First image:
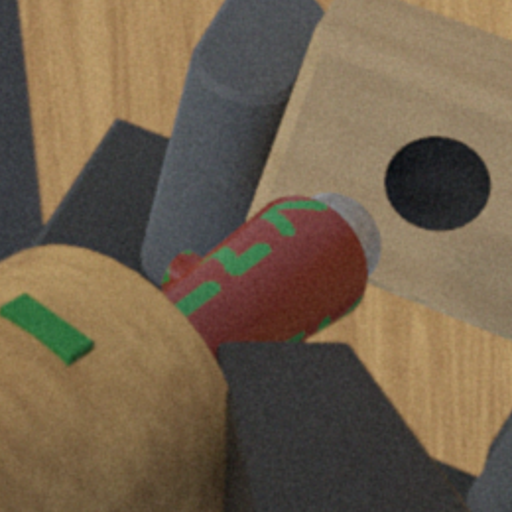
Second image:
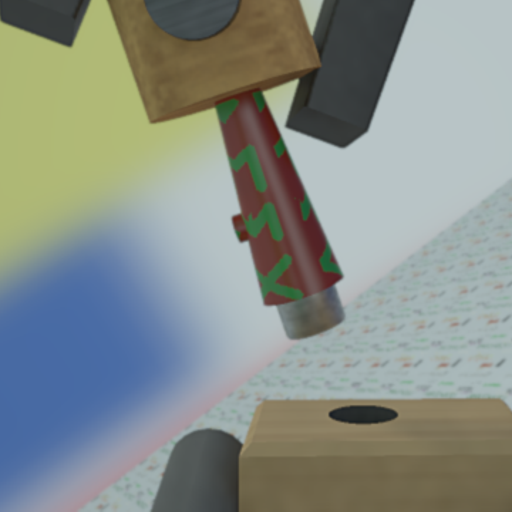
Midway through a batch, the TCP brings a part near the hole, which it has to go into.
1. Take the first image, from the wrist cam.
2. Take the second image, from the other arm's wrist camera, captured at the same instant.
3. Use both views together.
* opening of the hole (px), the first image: (436, 184)
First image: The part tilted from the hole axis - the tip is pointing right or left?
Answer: right
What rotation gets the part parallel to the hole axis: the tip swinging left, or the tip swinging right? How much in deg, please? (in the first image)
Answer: left, 19°
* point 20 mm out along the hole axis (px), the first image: (404, 292)
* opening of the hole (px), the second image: (363, 414)
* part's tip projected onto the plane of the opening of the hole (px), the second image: (316, 419)
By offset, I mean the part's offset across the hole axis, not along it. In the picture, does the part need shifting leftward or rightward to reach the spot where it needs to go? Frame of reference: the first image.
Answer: It needs shifting rightward.
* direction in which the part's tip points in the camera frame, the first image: [0.62, -0.38, 0.69]
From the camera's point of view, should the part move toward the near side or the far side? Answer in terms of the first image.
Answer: Toward the near side.
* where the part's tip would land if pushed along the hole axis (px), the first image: (363, 178)
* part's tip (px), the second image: (317, 327)
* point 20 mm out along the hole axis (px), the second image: (363, 263)
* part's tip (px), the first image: (339, 237)
